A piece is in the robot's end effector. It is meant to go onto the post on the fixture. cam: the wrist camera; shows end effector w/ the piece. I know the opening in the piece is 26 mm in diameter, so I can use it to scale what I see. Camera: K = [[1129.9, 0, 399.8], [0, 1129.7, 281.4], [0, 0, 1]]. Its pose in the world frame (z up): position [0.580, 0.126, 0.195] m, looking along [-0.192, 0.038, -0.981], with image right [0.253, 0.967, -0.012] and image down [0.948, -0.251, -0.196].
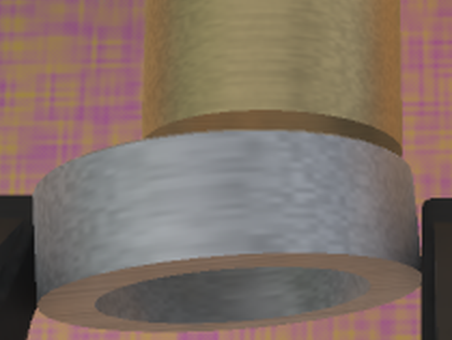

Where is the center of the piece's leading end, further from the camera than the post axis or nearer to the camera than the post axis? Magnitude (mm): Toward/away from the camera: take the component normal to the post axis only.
2.5 mm further
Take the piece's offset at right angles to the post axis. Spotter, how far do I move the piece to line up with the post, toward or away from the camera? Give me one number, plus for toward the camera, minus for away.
+2.5 mm
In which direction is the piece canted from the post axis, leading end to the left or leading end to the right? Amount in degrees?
4.8° left
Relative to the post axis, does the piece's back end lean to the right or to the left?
right
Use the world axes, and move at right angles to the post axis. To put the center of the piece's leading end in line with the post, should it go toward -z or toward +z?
+z
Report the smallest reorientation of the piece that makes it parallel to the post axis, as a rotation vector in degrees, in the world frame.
[0, 0, -5]
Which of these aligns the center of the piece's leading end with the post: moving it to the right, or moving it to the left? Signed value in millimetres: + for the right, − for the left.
4.3
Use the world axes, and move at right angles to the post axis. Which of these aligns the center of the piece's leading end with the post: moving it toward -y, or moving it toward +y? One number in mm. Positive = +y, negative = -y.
4.5
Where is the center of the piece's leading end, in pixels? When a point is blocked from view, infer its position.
[227, 190]
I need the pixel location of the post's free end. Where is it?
[273, 154]
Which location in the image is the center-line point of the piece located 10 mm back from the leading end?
[235, 291]
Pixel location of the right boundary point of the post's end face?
[401, 157]
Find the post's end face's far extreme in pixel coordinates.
[270, 190]
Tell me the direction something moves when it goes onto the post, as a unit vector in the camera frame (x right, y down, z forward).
[-0.01, -0.98, 0.20]
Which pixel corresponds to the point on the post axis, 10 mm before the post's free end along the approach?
[272, 256]
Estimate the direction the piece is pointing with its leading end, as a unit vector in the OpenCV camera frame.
[-0.10, -0.98, 0.19]
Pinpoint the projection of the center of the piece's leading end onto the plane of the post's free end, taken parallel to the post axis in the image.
[228, 161]
